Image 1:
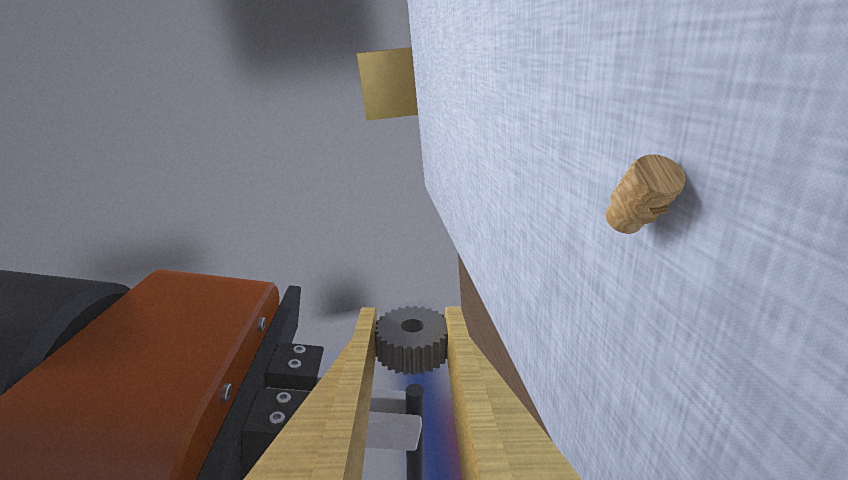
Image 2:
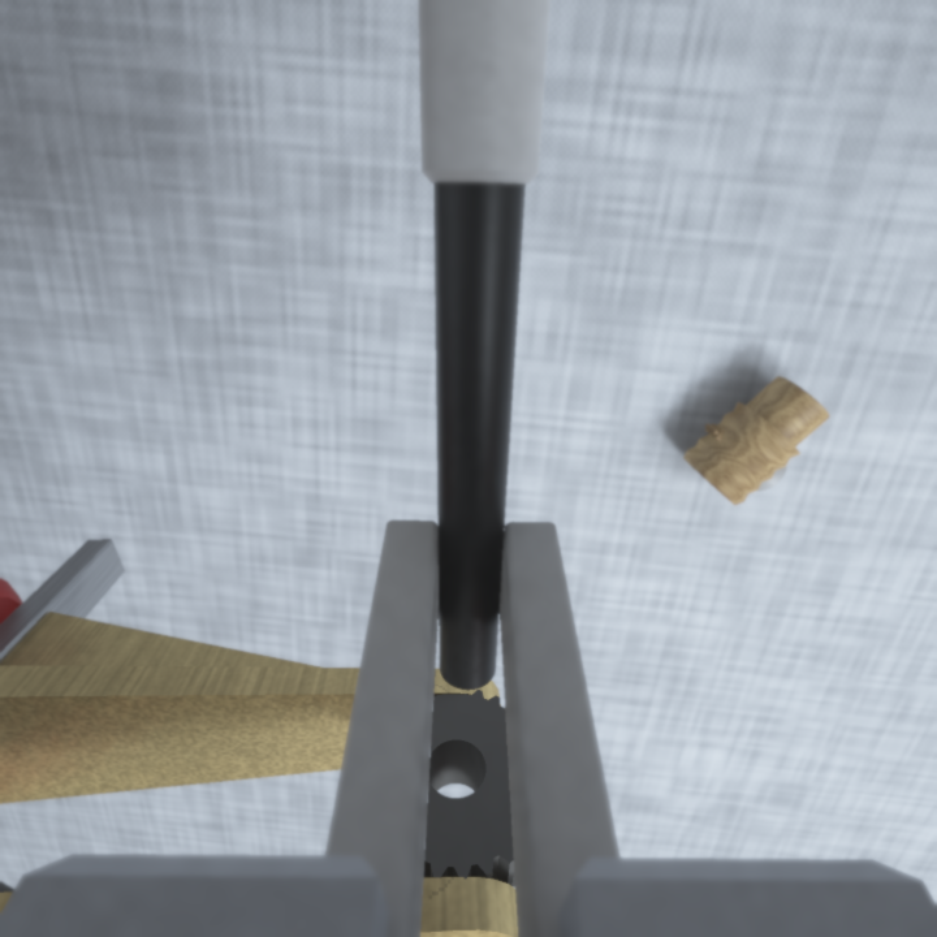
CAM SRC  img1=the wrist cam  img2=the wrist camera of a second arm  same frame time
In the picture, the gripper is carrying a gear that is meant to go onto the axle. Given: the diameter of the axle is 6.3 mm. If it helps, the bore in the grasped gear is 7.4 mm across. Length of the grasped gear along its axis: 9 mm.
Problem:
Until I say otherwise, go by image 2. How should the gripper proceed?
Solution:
Move the gear 1 mm right and 1 mm to the far side. Then guide it straight on.
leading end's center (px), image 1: (412, 350)
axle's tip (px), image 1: (414, 389)
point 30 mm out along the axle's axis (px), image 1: (414, 313)
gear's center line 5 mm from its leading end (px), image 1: (412, 337)
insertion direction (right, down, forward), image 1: [-0.01, 0.93, 0.37]
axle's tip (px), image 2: (467, 666)
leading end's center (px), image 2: (456, 767)
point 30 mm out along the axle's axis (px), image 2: (463, 820)
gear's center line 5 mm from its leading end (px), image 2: (455, 791)
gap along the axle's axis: 17 mm
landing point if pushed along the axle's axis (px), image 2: (457, 671)
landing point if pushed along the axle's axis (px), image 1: (412, 392)
